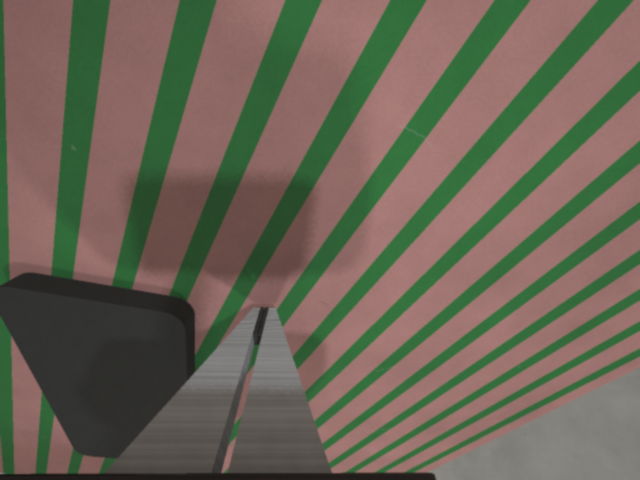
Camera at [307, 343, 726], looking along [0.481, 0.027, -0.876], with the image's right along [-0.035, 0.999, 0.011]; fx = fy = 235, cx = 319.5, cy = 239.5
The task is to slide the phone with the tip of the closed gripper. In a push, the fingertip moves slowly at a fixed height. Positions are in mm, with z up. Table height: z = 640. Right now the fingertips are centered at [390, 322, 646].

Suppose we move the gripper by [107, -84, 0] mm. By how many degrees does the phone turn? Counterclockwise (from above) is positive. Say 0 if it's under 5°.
-12

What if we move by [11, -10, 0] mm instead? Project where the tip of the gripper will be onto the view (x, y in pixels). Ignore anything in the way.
[245, 327]

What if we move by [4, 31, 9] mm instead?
[332, 333]
